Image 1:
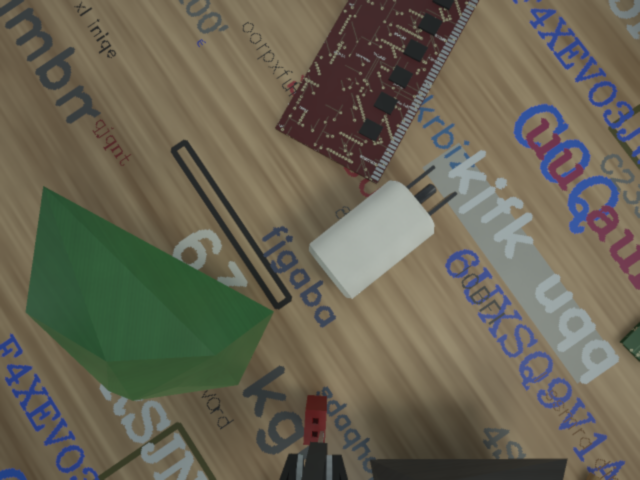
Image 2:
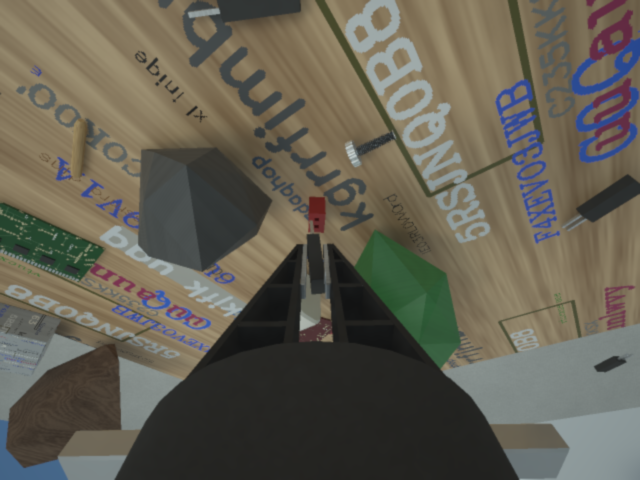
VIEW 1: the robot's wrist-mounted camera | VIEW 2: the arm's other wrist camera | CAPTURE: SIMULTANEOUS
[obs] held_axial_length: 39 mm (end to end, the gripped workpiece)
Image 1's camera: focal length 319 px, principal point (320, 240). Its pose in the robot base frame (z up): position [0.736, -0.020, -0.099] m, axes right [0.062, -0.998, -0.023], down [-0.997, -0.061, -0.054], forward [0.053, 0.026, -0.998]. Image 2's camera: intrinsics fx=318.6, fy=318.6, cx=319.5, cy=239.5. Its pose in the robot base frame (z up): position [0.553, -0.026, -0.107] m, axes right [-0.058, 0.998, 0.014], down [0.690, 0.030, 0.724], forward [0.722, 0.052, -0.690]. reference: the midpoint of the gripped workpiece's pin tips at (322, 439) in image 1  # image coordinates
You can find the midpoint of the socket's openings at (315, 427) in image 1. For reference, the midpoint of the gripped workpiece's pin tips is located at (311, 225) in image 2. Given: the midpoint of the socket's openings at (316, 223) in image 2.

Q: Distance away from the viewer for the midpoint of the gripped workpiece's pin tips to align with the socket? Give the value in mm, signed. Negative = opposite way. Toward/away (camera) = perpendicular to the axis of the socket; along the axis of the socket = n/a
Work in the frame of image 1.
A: -2.3

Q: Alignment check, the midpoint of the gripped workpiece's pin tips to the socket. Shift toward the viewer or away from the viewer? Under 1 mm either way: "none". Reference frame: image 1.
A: toward

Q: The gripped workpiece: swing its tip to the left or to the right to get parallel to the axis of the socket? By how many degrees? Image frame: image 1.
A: left, 5 degrees

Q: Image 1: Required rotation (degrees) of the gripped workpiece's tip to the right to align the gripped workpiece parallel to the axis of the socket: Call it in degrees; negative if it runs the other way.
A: -5

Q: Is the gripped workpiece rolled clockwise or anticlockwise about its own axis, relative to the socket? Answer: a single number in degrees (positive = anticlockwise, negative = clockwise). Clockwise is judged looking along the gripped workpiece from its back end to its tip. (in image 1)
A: 3

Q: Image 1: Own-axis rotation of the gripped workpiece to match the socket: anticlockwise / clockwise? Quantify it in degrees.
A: clockwise, 3 degrees

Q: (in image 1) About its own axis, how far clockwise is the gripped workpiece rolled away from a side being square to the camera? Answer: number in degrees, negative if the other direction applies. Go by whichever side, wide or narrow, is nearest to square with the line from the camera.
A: -10
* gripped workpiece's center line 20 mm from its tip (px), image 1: (315, 474)
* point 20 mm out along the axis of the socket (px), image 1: (312, 459)
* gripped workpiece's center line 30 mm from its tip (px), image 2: (316, 271)
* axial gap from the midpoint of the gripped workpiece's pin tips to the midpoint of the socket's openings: 3.8 mm
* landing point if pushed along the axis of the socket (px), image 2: (311, 220)
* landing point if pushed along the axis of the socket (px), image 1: (322, 434)

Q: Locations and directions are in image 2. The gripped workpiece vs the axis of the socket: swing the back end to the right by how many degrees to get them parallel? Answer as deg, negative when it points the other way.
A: -5

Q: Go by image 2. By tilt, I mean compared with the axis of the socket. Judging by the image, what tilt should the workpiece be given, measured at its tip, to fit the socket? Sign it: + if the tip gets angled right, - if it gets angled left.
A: 5°

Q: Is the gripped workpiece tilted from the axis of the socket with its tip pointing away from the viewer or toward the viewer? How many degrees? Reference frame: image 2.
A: 0 degrees
